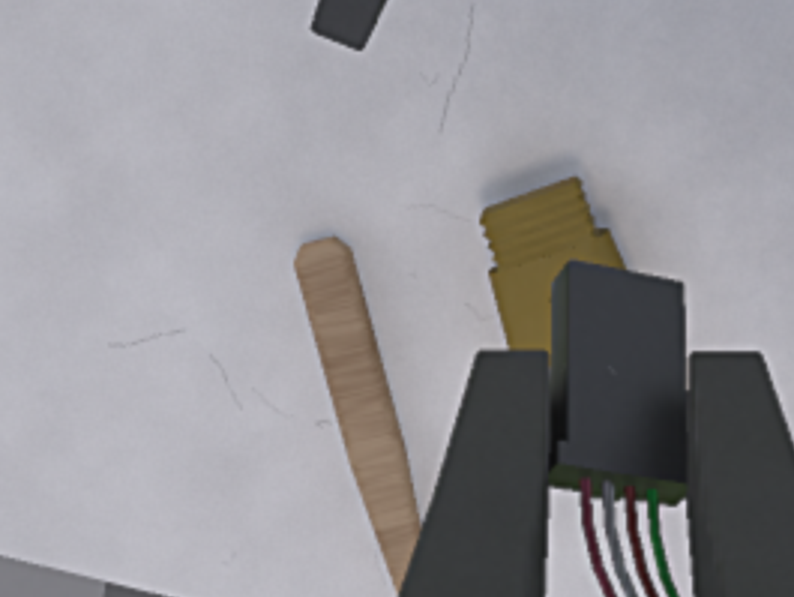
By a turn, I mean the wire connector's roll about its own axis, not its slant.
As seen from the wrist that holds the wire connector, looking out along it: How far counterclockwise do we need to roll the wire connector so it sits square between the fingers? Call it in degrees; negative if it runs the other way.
21
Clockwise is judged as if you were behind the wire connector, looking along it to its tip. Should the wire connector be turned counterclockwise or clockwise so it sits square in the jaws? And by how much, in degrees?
21° counterclockwise
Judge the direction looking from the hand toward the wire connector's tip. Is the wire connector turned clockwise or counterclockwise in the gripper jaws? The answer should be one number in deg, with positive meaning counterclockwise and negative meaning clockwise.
-21
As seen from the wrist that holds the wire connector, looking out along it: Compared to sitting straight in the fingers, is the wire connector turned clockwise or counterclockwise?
Clockwise
